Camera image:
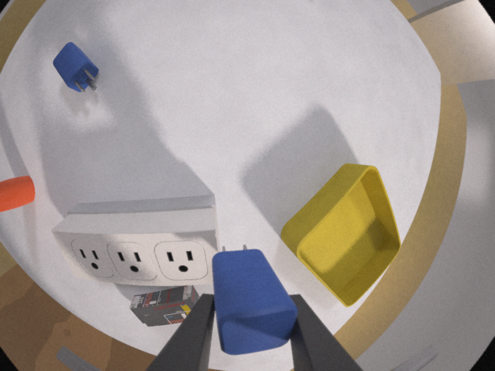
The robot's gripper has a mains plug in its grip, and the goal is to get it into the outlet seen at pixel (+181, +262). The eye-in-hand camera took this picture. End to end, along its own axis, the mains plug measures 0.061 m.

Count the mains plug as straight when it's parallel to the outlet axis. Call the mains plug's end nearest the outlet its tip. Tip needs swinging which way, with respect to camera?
Toward the camera.

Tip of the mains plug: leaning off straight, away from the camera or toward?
Away

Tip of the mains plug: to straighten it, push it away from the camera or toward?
Toward

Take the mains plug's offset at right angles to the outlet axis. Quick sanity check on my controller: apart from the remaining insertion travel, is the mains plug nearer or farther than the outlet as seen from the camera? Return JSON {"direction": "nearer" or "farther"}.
{"direction": "nearer"}

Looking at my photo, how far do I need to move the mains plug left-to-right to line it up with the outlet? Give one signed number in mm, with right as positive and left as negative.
-33.6 mm

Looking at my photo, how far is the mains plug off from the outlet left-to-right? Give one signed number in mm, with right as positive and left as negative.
+33.6 mm
